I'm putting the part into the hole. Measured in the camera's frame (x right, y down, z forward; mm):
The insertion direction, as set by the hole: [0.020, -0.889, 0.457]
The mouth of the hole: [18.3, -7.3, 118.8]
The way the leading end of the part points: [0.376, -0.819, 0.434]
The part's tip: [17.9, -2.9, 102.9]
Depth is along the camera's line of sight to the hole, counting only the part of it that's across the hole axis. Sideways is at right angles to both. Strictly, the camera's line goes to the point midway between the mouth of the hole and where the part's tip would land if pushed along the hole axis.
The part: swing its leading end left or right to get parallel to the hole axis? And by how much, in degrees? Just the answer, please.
Left, 20°

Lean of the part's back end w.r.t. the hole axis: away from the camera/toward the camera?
Toward

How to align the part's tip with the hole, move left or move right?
Left

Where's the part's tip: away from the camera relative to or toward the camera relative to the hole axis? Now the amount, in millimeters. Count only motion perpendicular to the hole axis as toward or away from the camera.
Toward, 12.0 mm
